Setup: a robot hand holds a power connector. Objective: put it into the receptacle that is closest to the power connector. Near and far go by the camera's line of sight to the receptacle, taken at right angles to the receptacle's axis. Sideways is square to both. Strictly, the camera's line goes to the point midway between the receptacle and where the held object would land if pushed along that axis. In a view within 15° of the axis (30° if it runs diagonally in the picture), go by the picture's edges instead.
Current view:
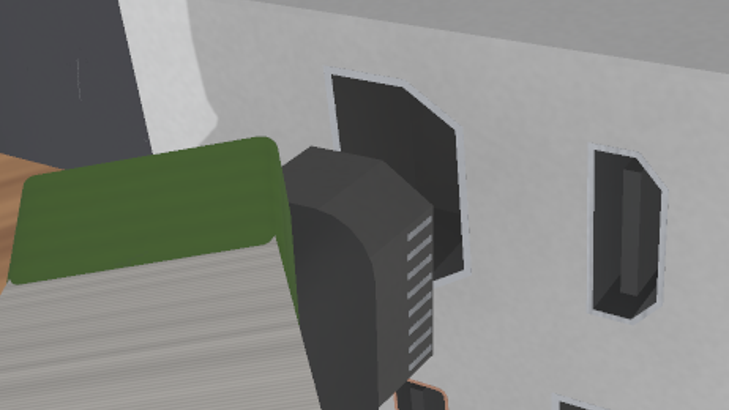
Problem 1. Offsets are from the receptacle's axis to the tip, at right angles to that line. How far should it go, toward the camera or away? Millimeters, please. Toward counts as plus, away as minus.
-2 mm

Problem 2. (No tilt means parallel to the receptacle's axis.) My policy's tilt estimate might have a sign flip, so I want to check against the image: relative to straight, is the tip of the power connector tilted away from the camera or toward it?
The tip is tilted away from the camera.

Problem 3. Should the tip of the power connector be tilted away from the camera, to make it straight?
No

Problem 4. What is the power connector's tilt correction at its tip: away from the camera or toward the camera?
The tip needs 7° toward the camera.

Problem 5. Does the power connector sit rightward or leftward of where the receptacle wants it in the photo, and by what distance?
Rightward, 3 mm

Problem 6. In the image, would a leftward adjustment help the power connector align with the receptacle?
Yes

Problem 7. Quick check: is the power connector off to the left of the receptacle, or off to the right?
It's off to the right.
